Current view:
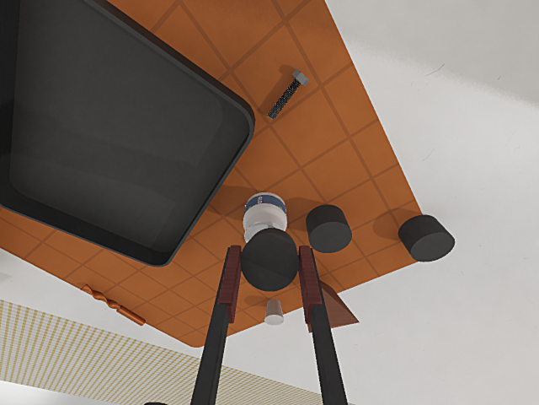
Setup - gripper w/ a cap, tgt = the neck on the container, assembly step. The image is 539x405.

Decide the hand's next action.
Swing the cap's back end 4 degrees to the right and 33 degrees away from the viewer, pivoting on its leading end. Shift the cap 5.5 mm to the left. Then slide it straight on.
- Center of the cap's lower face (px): (271, 252)
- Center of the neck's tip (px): (264, 237)
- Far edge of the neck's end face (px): (264, 251)
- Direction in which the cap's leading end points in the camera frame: [0.08, -0.02, 1.00]
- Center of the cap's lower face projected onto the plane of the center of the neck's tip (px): (271, 236)
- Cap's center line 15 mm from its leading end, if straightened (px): (271, 270)
